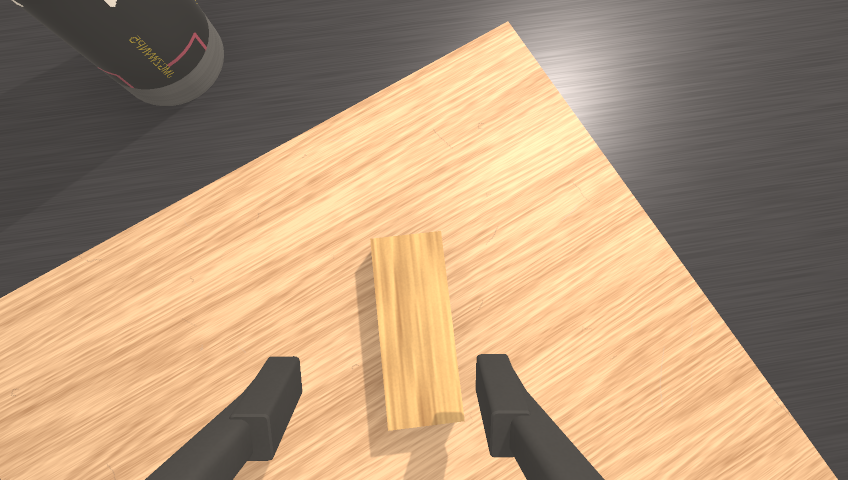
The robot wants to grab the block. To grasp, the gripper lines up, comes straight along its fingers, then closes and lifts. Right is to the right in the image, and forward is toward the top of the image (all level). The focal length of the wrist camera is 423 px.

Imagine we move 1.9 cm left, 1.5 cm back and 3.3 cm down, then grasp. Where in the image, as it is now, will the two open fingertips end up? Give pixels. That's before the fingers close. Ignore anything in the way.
[273, 403] and [416, 402]

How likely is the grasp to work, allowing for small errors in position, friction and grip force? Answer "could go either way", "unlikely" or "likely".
unlikely

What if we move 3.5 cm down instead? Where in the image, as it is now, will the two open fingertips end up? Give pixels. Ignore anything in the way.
[325, 363] and [464, 362]

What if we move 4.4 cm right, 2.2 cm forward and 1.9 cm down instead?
[436, 307] and [584, 306]

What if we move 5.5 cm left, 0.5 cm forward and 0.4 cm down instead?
[140, 357] and [309, 355]

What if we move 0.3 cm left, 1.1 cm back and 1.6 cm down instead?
[302, 400] and [460, 398]

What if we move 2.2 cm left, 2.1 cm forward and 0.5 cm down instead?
[245, 310] and [409, 308]

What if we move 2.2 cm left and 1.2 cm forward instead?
[235, 338] and [407, 336]
